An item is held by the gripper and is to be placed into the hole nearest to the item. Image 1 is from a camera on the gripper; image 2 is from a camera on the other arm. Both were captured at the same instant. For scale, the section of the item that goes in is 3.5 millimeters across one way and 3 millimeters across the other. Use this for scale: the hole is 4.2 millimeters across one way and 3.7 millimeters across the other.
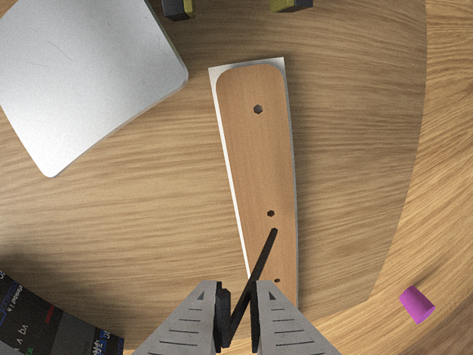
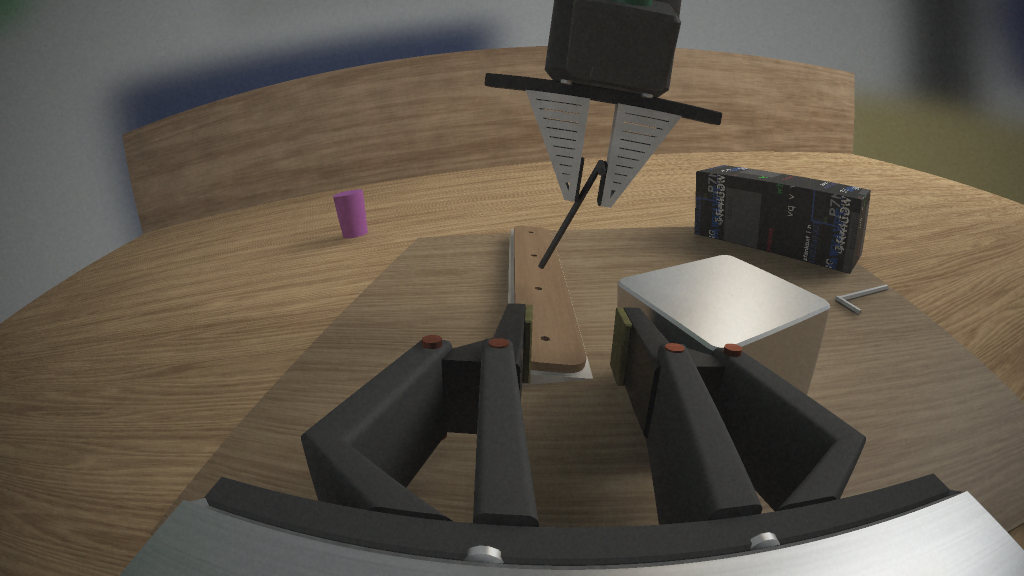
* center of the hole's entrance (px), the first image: (270, 213)
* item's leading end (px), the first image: (274, 230)
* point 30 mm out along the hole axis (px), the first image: (279, 255)
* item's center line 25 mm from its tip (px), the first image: (260, 265)
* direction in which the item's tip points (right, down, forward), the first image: [0.34, -0.34, 0.87]
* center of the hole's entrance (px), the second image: (538, 288)
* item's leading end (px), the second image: (540, 267)
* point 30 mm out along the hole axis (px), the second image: (546, 231)
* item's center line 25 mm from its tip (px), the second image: (564, 226)
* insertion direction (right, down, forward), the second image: [-0.13, 0.92, 0.38]
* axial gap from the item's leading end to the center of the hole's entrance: 10.6 mm
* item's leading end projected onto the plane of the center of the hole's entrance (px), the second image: (537, 286)
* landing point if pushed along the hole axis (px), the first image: (271, 217)

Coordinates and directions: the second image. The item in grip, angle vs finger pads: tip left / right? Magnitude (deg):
20° left

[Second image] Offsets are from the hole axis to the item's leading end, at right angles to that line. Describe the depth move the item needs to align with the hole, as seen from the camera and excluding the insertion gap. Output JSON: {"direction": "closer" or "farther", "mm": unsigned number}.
{"direction": "closer", "mm": 2.3}

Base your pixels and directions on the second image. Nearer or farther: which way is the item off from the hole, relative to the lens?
Farther

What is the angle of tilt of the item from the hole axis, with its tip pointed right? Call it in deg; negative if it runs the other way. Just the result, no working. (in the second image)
-20

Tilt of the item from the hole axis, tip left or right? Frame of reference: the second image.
left

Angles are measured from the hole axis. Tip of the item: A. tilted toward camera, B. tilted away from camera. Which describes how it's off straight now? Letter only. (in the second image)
B

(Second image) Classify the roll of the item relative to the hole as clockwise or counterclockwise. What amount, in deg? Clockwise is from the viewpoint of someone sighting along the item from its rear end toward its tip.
Unclear from this view: somewhere between 14° clockwise and 26° counterclockwise. A closer look or another angle would help.
